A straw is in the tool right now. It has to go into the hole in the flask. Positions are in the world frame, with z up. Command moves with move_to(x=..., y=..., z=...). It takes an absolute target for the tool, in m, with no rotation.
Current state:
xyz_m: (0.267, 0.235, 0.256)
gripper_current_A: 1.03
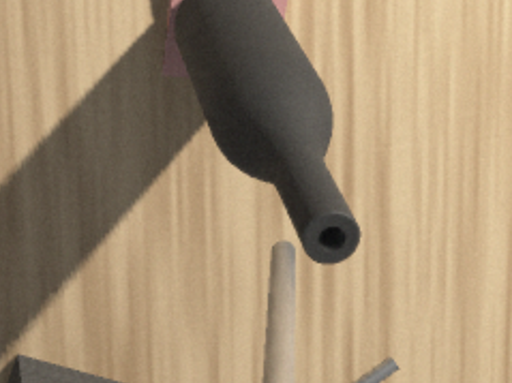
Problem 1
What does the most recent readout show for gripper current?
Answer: 1.03 A
